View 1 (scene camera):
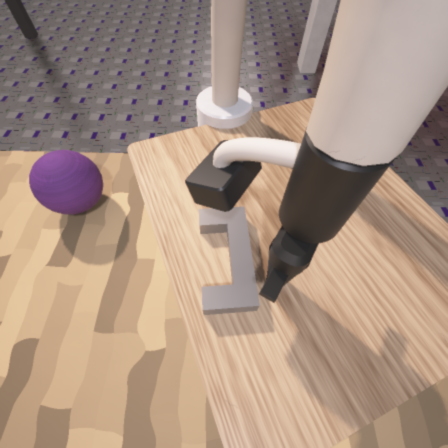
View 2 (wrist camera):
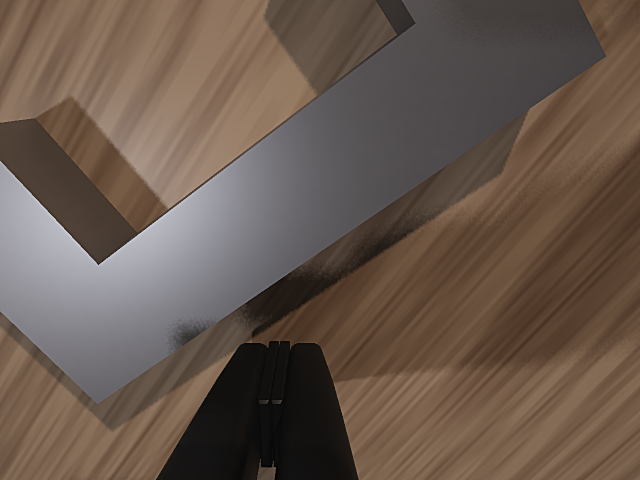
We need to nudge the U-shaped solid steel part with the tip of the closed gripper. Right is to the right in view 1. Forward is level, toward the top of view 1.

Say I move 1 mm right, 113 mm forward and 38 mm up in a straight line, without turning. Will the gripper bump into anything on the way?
No
